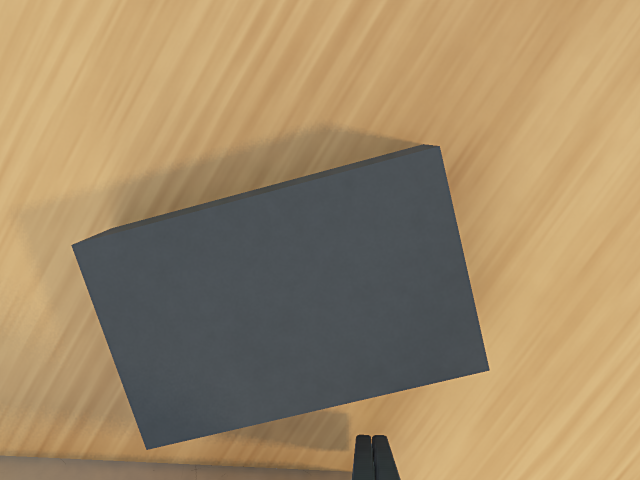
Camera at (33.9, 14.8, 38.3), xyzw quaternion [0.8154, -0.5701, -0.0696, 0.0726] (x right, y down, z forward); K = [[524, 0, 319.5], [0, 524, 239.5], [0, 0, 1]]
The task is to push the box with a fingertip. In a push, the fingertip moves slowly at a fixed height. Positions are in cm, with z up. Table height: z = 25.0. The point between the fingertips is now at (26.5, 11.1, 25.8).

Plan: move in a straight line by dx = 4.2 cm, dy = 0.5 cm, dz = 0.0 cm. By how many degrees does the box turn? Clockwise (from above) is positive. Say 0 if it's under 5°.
-23
